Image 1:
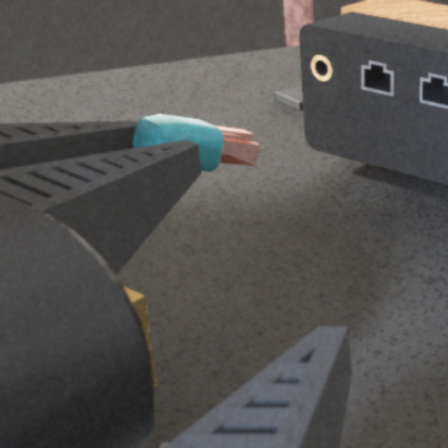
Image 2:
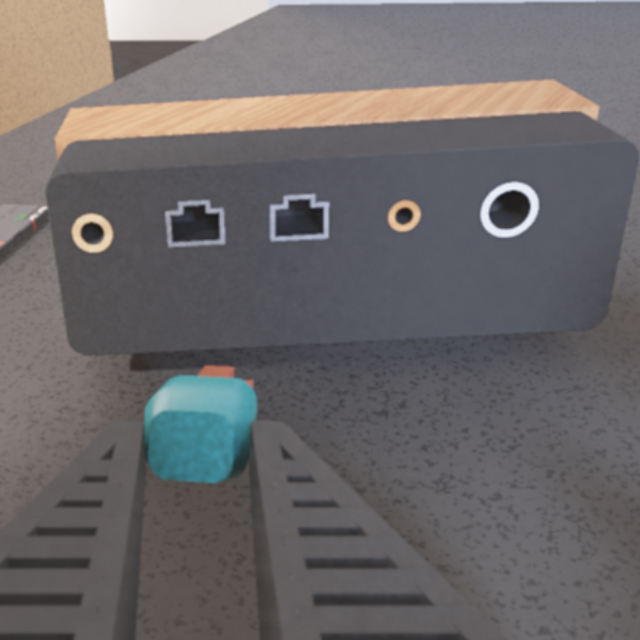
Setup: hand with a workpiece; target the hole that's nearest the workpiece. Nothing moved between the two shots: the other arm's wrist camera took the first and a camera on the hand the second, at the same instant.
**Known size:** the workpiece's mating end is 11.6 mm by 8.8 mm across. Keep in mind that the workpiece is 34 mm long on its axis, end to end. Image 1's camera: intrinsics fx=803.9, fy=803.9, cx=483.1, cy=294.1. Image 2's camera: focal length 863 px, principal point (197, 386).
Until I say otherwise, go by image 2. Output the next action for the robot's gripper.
Swing the workpiece's tail end 7.5° right and 20.2° farther from the camera, pivoting on its tip. Roll it 3.3° counterclockwise, as seen from its tail end. Shift the workpiece 4.2 mm left and 2.4 mm closer to the camera. Then guide it straight in.
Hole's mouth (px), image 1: (377, 80)
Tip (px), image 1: (245, 149)
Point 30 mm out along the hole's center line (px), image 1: (329, 100)
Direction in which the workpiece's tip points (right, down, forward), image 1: [0.51, -0.07, 0.86]
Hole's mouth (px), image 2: (195, 227)
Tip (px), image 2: (219, 397)
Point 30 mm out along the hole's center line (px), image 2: (195, 276)
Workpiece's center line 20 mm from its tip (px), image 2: (203, 423)
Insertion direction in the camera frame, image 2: [0.00, -0.51, 0.86]
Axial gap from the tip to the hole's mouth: 77.1 mm
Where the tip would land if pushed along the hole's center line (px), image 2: (212, 236)
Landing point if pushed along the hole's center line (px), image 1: (386, 89)

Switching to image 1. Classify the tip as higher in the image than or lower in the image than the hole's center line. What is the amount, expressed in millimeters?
4.2 mm lower

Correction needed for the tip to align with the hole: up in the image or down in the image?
Up
